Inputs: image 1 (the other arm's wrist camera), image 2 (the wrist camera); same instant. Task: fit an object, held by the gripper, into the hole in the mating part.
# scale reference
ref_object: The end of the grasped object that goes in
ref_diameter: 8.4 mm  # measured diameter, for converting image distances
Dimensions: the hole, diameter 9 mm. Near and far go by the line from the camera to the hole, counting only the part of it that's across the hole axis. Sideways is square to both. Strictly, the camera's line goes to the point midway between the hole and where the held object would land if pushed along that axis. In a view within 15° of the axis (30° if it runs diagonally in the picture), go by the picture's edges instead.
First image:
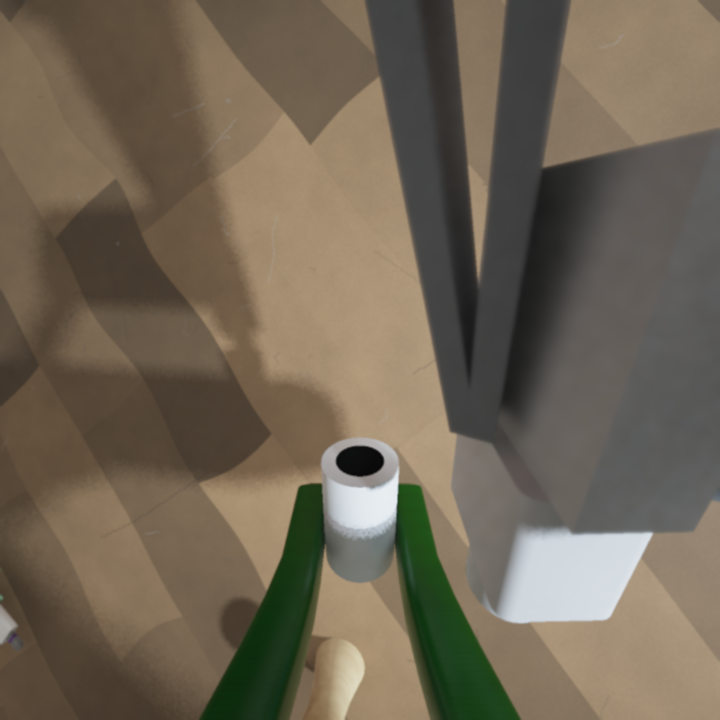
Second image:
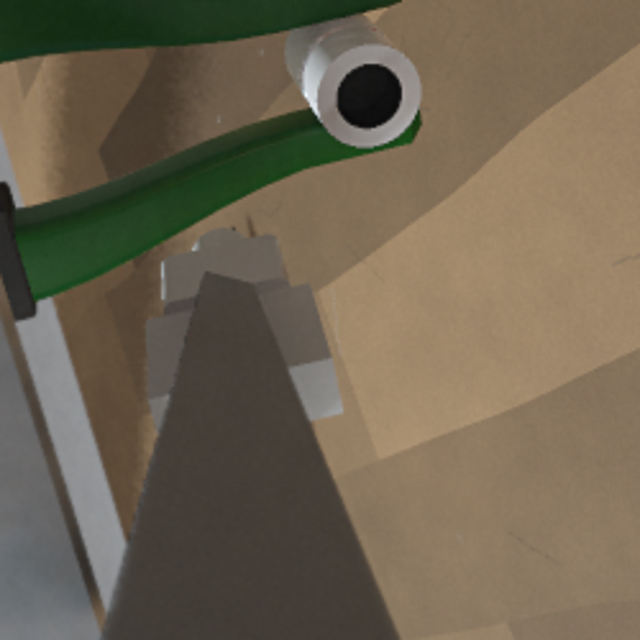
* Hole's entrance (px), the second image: (369, 96)
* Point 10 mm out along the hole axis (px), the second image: (388, 120)
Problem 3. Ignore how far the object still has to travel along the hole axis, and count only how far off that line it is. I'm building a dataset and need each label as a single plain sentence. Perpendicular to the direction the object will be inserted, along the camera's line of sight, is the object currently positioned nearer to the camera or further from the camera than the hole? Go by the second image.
It is positioned further from the camera.
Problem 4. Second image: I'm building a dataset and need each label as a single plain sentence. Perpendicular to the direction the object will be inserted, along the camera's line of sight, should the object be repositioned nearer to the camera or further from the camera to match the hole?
It should be repositioned nearer to the camera.
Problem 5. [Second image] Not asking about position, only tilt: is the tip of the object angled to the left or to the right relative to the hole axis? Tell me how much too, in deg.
4° right
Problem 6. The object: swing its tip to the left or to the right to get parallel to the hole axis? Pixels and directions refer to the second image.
Left
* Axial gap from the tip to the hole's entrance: 2 mm
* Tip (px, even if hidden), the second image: (222, 256)
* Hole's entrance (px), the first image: (359, 459)
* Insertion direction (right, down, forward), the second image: [-0.19, -0.37, 0.91]
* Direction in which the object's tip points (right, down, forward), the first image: [0.03, 0.91, 0.42]
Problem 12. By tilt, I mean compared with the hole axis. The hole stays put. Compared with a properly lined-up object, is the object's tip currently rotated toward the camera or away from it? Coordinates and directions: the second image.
The tip is rotated 3° away from the camera.
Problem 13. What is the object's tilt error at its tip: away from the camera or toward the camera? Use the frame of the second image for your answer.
The tip is off by 3° away from the camera.
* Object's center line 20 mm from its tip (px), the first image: (539, 440)
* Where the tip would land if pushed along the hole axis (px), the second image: (220, 250)
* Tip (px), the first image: (504, 581)
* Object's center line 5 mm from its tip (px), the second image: (224, 271)
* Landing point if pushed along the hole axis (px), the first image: (501, 592)
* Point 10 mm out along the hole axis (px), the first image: (359, 412)
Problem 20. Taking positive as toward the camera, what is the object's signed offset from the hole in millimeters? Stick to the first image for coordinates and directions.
+20 mm
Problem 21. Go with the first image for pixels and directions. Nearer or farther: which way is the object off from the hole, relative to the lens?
Nearer
